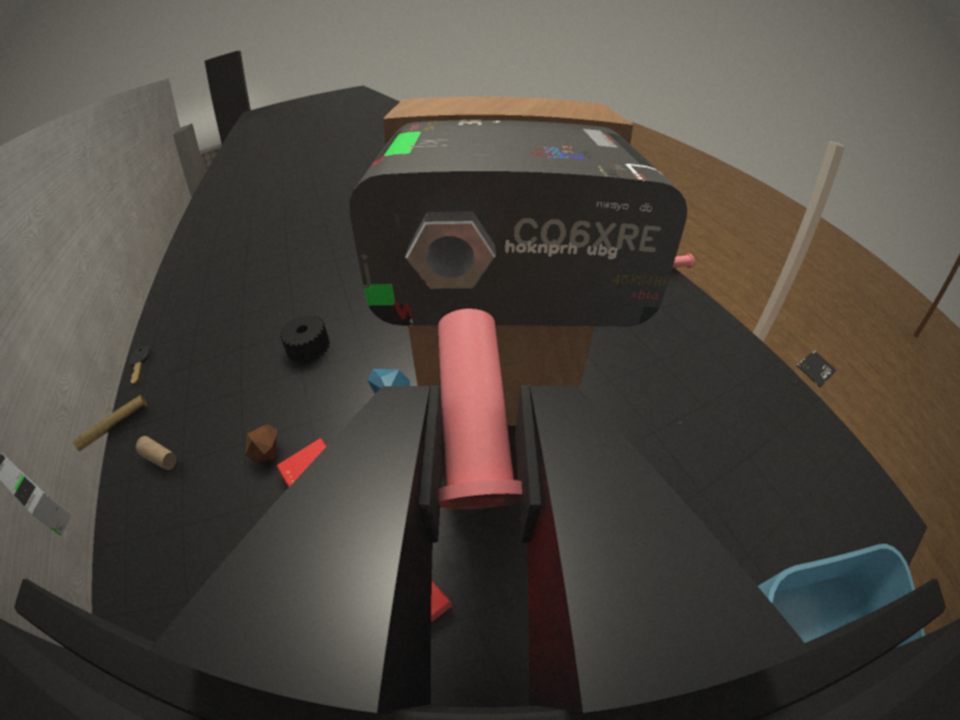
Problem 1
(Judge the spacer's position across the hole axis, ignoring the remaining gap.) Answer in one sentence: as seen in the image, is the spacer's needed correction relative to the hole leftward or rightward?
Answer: Its needed correction is leftward.
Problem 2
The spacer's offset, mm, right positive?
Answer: 4.4 mm
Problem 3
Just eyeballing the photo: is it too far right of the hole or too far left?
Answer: It's too far right.
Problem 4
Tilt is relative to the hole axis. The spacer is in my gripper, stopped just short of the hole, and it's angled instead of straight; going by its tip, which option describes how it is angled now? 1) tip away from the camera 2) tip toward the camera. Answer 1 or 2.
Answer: 2
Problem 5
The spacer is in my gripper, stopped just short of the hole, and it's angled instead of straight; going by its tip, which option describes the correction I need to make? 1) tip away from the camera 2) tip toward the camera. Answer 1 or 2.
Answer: 1
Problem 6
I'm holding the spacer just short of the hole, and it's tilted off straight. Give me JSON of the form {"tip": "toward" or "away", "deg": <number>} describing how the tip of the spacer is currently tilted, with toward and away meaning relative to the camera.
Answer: {"tip": "toward", "deg": 16}
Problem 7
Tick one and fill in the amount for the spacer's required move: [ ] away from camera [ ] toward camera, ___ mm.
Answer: Toward camera, 0.7 mm
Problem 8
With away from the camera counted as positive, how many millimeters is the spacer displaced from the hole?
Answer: 0.7 mm
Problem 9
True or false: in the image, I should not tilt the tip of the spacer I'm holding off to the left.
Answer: True
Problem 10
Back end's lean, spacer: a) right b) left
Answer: a
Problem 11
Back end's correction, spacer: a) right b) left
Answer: b
